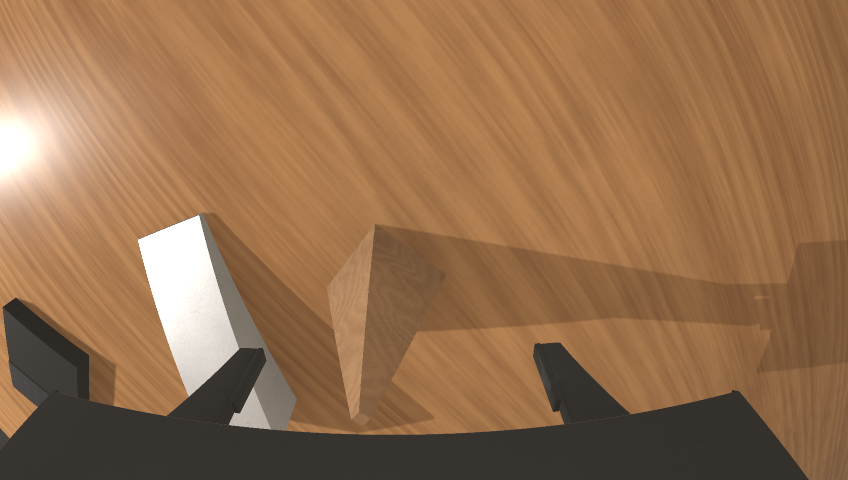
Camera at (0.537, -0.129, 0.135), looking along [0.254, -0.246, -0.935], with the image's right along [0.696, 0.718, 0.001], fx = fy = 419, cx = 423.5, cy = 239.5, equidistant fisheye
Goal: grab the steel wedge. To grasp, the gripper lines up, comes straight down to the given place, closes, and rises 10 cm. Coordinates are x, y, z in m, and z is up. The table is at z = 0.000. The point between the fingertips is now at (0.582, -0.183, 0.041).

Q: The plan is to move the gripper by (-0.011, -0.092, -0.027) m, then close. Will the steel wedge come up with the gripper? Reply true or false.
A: true
